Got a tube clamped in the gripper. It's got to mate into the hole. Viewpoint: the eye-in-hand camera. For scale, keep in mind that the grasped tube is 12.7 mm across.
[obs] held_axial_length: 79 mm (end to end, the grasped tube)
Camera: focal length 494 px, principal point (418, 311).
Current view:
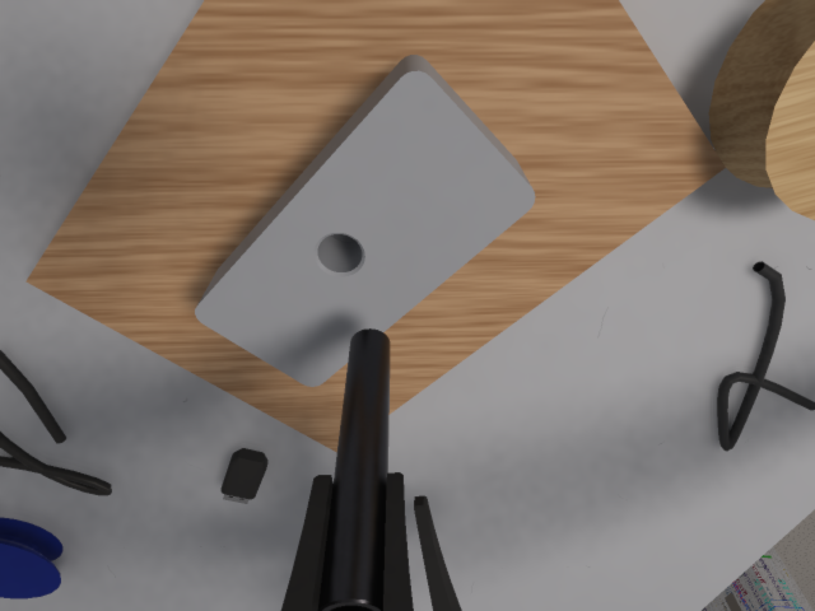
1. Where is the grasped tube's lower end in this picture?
(370, 344)

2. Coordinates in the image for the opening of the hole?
(339, 255)

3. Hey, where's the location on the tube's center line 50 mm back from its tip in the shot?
(360, 482)

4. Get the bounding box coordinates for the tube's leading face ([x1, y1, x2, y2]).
[350, 328, 390, 359]

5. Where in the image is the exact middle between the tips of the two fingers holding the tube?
(360, 479)

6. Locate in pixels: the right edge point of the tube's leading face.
(390, 346)

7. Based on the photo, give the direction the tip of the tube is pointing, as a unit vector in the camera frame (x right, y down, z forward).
[-0.03, -0.59, 0.80]

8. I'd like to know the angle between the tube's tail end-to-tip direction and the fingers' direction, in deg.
0 degrees

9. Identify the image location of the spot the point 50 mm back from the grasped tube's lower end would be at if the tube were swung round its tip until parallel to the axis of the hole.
(360, 482)

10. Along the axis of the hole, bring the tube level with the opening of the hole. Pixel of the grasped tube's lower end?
(373, 307)

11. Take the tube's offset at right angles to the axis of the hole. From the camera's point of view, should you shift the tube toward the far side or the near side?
The near side

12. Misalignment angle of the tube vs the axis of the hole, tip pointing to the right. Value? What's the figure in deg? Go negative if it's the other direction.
0

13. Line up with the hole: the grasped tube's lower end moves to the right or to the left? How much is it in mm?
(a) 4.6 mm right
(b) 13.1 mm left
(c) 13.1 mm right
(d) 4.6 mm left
b

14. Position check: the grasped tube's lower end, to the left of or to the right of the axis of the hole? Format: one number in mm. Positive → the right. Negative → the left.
13.1

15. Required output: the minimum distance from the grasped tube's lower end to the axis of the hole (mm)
23.1 mm
